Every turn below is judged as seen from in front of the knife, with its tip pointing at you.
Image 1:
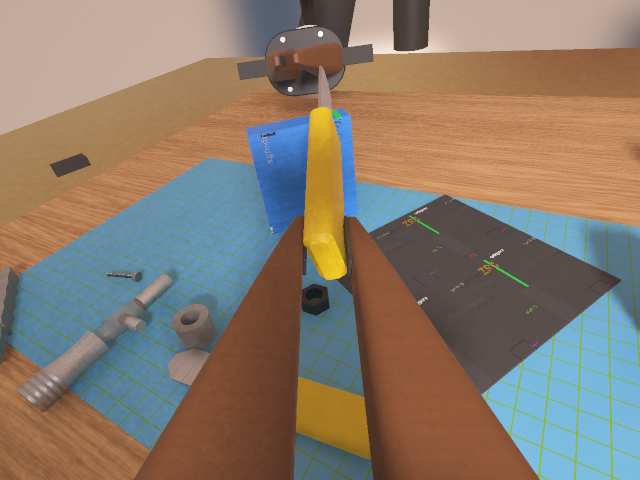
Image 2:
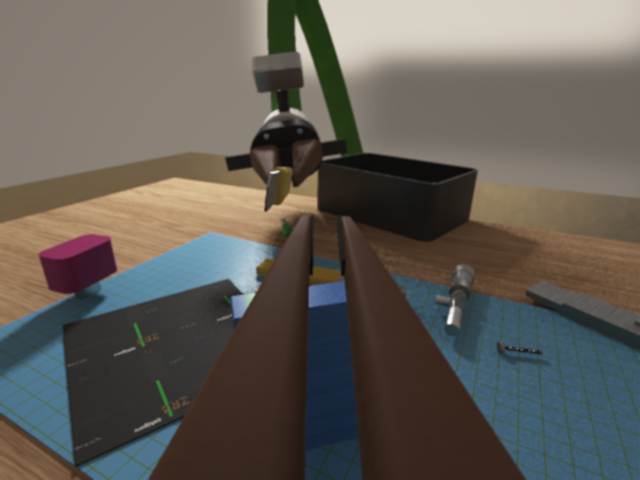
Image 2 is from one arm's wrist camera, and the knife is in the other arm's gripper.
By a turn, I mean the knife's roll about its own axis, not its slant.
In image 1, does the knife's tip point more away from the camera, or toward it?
Away

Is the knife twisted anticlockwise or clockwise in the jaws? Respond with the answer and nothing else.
Clockwise
